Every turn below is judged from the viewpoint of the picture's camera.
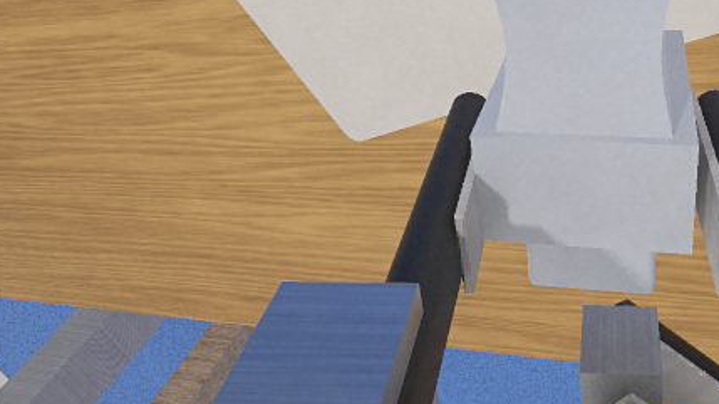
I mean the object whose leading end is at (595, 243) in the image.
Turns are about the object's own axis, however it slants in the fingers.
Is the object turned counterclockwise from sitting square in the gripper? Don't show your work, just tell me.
No

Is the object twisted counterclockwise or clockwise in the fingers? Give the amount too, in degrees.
5° clockwise
